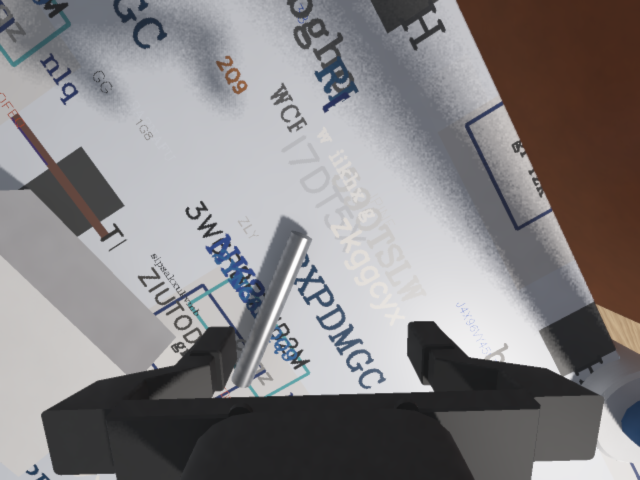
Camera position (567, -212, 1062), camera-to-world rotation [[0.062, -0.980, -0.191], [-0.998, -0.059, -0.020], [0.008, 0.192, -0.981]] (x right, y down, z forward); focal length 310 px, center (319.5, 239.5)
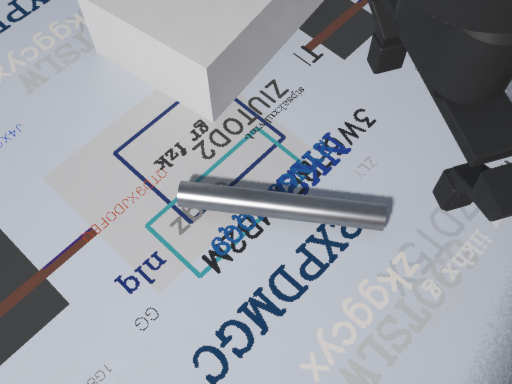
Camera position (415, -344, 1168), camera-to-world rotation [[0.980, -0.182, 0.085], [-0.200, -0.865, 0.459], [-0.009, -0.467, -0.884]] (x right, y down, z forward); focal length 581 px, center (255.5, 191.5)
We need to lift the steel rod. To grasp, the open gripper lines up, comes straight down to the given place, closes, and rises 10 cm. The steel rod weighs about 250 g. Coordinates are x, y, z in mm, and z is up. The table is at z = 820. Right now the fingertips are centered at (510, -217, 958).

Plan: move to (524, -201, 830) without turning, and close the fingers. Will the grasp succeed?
No
